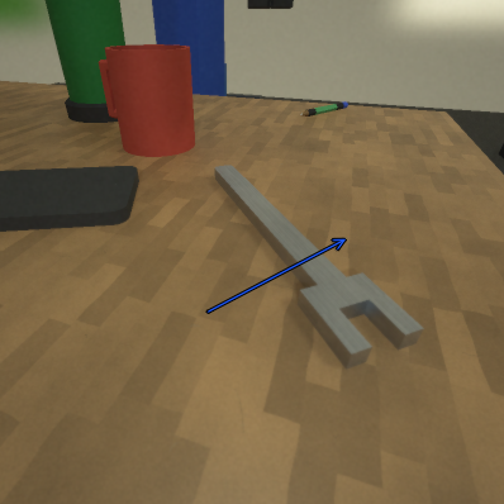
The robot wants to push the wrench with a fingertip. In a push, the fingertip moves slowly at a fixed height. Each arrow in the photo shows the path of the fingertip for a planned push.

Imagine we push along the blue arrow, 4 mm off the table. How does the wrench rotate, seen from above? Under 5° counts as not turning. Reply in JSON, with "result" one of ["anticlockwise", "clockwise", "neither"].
{"result": "anticlockwise"}
